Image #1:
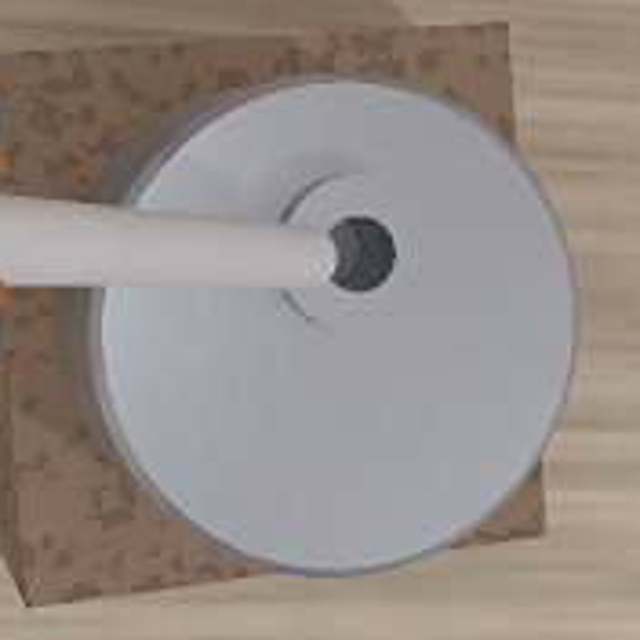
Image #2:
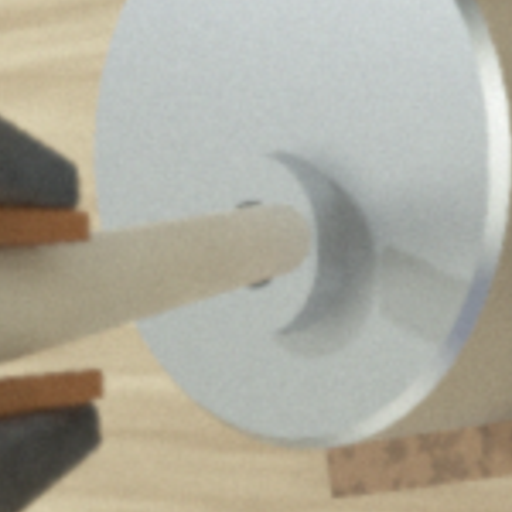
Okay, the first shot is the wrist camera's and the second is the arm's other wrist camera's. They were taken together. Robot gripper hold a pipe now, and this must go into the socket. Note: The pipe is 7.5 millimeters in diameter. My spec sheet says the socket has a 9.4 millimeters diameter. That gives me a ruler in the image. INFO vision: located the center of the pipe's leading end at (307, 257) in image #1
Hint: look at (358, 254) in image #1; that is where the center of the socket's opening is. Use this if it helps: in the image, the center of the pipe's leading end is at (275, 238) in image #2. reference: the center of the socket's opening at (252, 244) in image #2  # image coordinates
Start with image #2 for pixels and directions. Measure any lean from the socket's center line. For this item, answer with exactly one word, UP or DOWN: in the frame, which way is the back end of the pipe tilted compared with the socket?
DOWN
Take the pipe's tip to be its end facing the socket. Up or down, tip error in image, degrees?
Up 2°
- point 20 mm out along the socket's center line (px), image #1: (405, 261)
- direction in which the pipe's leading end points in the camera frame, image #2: [0.08, -0.05, 1.00]
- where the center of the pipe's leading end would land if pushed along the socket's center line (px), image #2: (301, 237)
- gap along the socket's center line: 4 mm
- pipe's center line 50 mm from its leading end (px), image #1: (124, 246)
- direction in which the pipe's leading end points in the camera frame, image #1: [0.31, 0.06, 0.95]
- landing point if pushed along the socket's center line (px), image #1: (300, 256)
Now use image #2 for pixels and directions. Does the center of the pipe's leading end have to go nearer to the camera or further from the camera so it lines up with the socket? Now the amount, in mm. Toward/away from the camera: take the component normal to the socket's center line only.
further, 7 mm
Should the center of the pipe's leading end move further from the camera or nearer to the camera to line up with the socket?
further
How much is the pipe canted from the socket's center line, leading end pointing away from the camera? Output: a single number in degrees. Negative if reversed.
34
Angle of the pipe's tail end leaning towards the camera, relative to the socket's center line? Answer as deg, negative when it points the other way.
34
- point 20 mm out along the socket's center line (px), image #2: (106, 252)
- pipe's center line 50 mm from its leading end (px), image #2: (154, 267)
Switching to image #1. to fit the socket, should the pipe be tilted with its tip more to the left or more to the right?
left
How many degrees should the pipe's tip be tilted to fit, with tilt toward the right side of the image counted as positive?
-34°
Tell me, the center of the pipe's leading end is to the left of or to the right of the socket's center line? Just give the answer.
left
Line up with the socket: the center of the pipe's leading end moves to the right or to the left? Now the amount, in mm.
right, 7 mm
